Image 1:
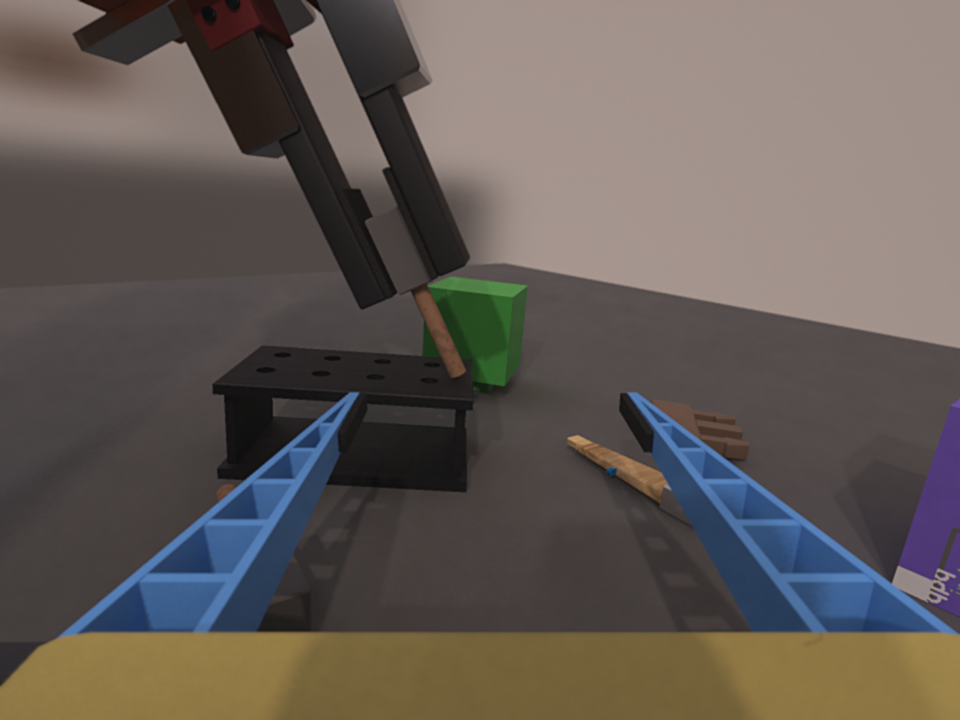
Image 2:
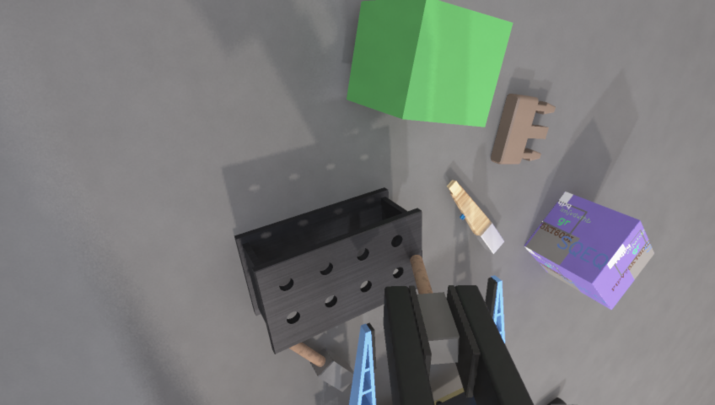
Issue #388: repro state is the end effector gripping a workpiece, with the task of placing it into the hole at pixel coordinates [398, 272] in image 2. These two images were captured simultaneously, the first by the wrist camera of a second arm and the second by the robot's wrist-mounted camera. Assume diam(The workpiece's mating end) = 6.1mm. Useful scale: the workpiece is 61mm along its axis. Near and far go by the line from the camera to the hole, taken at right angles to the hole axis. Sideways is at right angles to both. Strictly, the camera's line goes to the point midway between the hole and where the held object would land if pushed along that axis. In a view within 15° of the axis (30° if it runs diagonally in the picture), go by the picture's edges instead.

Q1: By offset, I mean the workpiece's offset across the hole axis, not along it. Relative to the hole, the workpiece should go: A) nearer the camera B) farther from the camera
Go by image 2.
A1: A
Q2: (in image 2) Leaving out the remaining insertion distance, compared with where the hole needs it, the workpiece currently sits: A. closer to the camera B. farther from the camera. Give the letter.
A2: B
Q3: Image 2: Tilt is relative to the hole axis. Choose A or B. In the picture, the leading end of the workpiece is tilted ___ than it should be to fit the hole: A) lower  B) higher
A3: B
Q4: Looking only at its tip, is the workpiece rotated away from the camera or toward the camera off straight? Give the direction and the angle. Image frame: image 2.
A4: Away from the camera, 19°
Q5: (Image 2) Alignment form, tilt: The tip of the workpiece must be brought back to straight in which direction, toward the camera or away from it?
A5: The tip must be brought back 19° toward the camera.
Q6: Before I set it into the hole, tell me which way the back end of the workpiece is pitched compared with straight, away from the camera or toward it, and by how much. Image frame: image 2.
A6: Toward the camera by 19°
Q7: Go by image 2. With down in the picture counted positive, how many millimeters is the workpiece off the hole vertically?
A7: -10.7 mm
